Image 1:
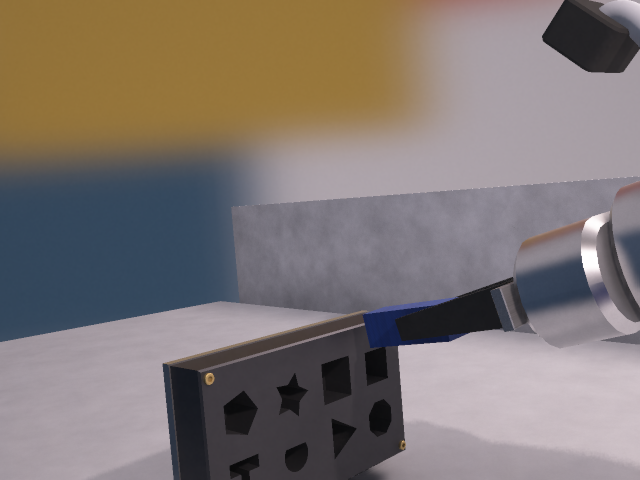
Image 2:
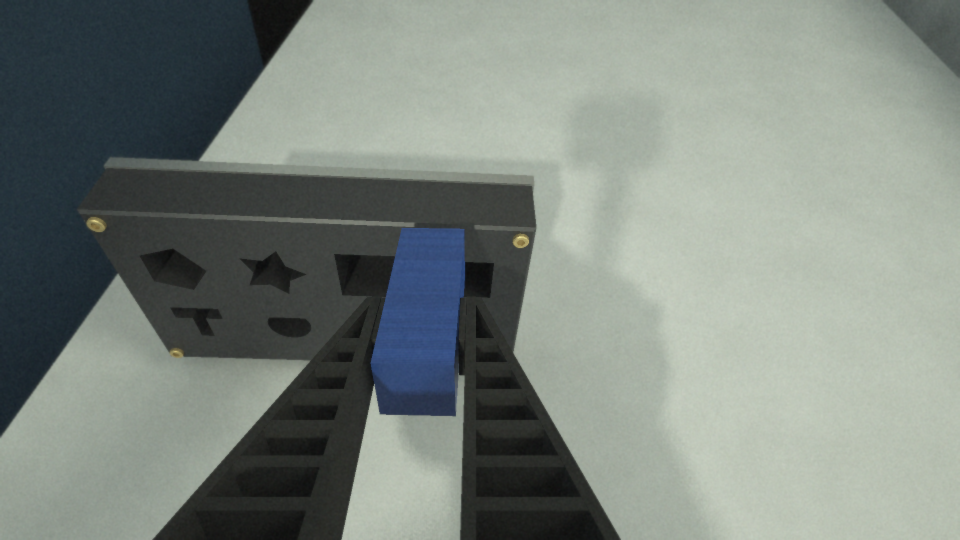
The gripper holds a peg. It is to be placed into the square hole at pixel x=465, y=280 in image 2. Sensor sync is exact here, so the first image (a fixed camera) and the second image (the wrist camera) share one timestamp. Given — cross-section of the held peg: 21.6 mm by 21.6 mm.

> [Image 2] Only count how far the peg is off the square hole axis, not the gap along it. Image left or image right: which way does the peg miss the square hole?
Image left

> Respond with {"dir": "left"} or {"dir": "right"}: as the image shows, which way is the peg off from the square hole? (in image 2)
{"dir": "left"}

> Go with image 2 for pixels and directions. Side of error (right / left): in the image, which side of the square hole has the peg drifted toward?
Left

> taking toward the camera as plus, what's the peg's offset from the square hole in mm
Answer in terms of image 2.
+29.2 mm

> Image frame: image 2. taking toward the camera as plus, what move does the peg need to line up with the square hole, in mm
-29.2 mm

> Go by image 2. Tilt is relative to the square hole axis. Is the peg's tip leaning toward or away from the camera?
It's leaning away from the camera.

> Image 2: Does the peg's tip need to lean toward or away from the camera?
It needs to lean toward the camera.

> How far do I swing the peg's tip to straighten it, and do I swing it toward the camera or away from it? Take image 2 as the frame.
9°, toward the camera

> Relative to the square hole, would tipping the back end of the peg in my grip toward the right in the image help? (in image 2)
Yes

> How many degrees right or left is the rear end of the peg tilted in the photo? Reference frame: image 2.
2° left.

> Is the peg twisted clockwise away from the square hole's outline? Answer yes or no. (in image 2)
No
